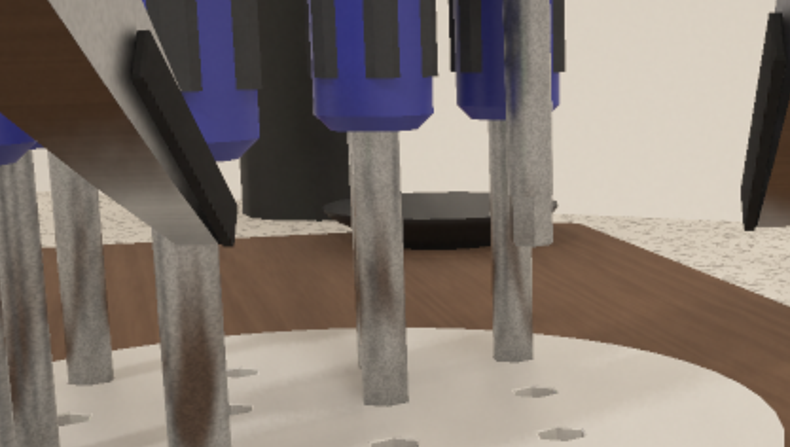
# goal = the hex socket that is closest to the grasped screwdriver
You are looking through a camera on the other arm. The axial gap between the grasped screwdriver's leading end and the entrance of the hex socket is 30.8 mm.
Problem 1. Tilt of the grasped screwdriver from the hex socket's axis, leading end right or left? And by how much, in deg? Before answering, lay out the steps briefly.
Leading end at [531, 243]
30 mm back along its center line: [528, 93]
If it were straight, that would be at [529, 93]
The difference has a component of 0.9 px left
At about 5.08 px/mm, that's 0.9 / 5.08 = 0.2 mm
Its upper end leans asin(0.2 / 30) = 0° that way
Answer: 0°

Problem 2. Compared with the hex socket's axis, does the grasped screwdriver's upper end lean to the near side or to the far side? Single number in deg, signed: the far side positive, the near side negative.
0

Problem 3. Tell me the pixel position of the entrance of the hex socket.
[534, 391]

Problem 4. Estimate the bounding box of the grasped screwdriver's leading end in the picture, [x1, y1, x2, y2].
[514, 241, 549, 246]

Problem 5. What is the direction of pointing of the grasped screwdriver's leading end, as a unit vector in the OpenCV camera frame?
[0.01, 0.98, 0.21]

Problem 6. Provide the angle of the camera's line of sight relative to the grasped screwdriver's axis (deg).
81

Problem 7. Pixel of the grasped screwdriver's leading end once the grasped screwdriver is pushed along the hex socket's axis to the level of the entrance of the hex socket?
[534, 391]
